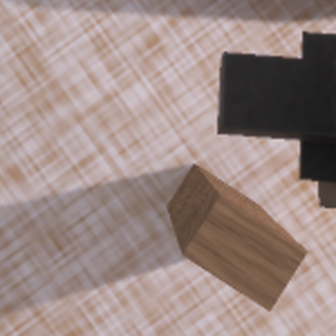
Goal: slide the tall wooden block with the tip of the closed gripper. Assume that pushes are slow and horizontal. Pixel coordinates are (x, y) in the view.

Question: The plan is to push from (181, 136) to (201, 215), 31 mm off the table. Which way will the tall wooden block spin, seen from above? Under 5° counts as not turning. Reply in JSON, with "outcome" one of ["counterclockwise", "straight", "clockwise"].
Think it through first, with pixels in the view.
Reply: In the view, it goes mostly down.
The center of mass is at (225, 225). Projected to the push's height, it's at (218, 215).
The push's line passes left of the center of mass.
Pushing down, left of the center of mass, turns it counterclockwise.
Answer: {"outcome": "counterclockwise"}
